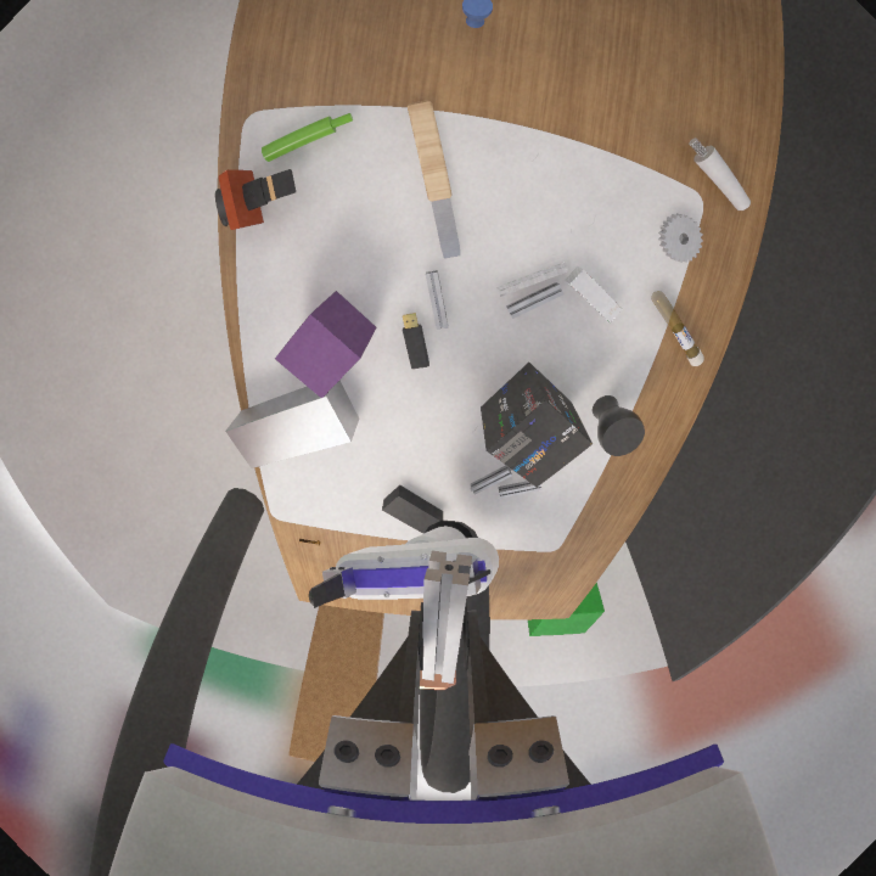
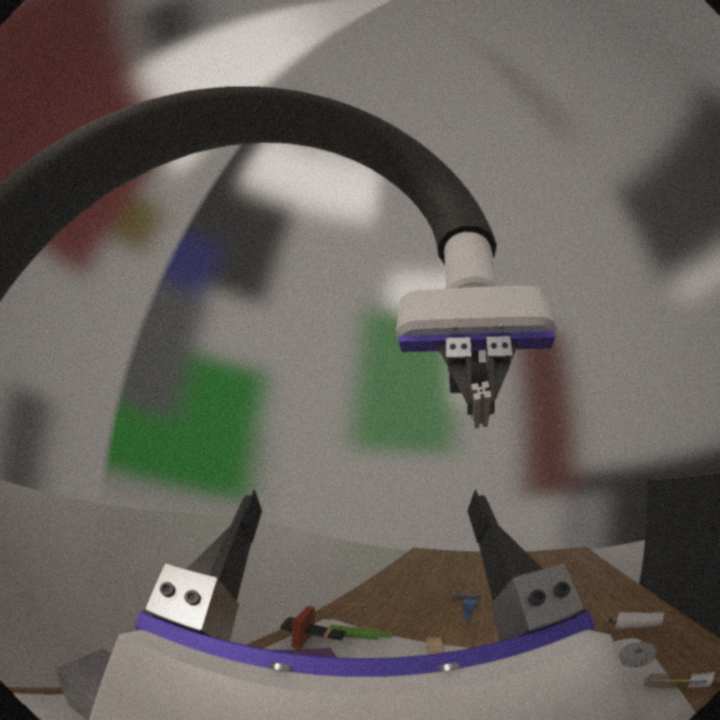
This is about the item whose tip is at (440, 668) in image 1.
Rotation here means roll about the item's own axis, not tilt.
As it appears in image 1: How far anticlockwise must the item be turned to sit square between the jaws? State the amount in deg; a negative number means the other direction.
9
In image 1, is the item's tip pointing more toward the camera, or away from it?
Away
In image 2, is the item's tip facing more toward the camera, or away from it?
Toward
